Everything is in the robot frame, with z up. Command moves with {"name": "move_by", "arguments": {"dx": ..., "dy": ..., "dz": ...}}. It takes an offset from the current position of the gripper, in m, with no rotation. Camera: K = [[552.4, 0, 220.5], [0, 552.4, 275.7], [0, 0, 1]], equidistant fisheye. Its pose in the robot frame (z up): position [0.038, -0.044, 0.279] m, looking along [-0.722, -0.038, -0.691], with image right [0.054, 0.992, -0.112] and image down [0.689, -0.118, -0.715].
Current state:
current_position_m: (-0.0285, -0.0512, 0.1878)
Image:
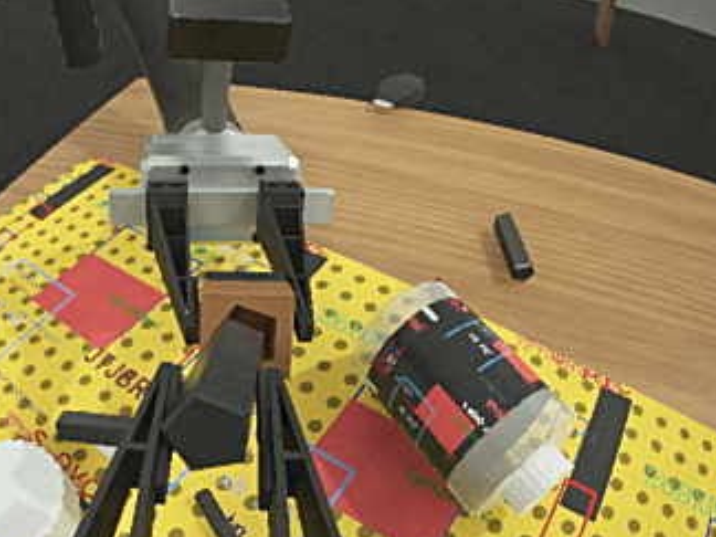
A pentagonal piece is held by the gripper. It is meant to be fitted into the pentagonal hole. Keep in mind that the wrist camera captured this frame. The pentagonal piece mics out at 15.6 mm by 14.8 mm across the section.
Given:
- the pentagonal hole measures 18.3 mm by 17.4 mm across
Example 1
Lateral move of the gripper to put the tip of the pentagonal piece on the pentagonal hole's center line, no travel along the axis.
{"name": "move_by", "arguments": {"dx": 0.0003, "dy": 0.0028, "dz": -0.0004}}
